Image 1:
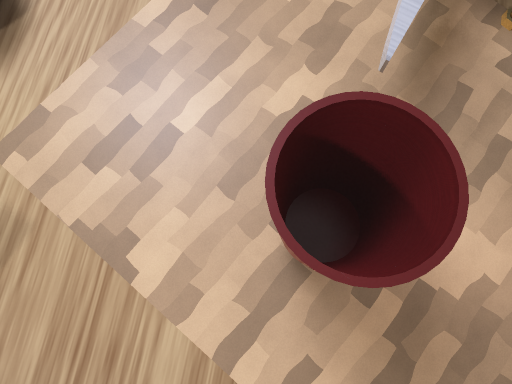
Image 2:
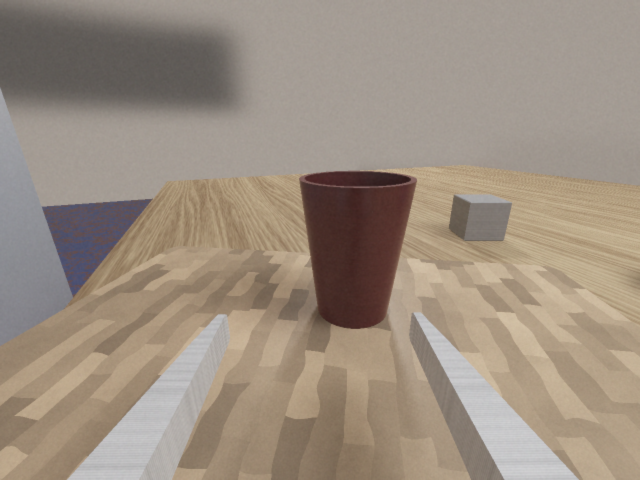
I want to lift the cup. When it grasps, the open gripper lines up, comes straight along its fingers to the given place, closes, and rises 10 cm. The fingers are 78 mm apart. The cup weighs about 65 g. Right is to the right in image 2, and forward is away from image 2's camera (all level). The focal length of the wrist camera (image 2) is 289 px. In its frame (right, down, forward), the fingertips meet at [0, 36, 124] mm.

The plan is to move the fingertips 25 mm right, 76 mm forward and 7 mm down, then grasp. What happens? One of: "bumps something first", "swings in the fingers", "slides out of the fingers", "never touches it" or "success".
success

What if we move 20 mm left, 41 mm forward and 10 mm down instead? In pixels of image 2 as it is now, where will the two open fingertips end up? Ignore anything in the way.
[216, 295] and [353, 294]
